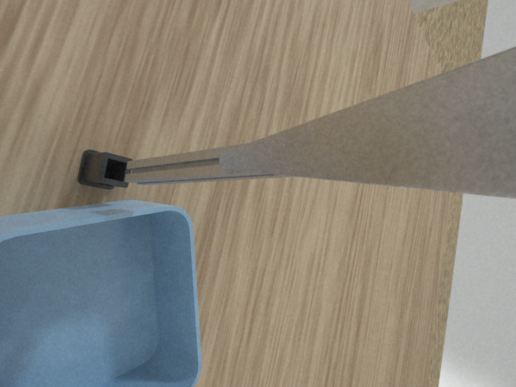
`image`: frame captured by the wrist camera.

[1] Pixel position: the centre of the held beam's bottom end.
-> (135, 173)
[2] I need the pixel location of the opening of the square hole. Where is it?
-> (116, 170)
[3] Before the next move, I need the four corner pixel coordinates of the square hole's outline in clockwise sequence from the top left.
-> (108, 158), (127, 163), (123, 181), (104, 177)
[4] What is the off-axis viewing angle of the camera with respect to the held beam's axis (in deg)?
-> 30
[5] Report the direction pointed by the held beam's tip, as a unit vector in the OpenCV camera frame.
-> [-0.76, 0.01, 0.65]
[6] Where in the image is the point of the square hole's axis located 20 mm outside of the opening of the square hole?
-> (133, 170)
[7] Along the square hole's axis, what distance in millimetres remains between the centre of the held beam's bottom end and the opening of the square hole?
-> 22.4 mm
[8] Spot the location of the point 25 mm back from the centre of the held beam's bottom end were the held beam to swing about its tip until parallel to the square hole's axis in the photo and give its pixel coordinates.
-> (162, 174)
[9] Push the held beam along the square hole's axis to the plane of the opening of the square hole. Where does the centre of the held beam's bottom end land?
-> (115, 173)
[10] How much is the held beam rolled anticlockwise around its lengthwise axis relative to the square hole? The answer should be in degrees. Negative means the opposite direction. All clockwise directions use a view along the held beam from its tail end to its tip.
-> 1
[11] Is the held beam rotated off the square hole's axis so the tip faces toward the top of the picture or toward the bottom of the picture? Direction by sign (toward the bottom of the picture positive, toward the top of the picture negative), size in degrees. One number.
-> 4
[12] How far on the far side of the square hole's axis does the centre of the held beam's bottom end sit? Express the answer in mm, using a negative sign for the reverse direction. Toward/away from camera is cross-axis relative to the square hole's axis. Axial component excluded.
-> -0.1
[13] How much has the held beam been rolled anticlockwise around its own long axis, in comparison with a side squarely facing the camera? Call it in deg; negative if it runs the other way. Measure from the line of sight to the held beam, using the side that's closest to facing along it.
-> -17
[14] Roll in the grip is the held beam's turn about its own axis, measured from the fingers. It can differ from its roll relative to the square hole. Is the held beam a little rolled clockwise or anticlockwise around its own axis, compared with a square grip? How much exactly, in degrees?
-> 13° clockwise
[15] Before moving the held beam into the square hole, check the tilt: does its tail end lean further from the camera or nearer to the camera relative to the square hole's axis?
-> further
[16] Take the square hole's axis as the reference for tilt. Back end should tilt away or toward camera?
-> toward
